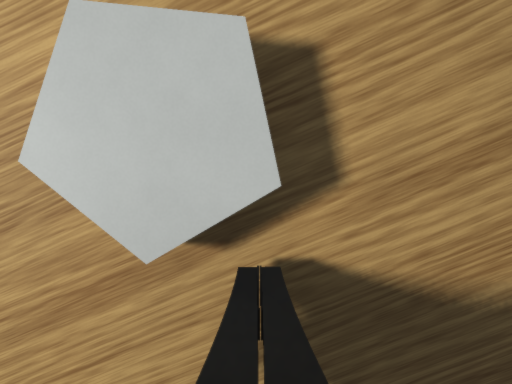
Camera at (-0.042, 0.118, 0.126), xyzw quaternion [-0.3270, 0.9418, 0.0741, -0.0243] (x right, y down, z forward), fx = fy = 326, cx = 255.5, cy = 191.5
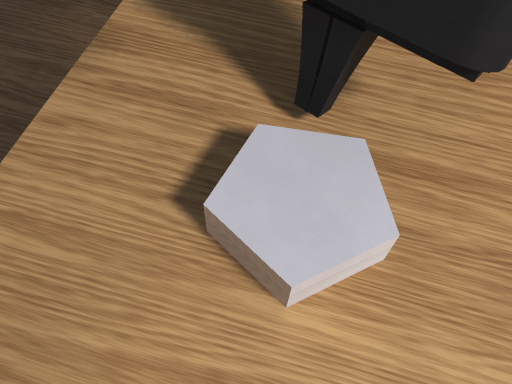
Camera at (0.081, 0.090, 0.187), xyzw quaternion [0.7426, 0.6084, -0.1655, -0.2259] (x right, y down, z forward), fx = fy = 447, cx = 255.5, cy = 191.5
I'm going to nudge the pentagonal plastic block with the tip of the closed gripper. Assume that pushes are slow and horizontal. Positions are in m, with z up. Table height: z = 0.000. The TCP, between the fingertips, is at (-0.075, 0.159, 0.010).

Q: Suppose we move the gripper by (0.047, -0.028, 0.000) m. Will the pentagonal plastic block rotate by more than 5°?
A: Yes

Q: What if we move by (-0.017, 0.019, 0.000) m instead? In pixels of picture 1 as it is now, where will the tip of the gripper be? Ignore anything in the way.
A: (264, 341)
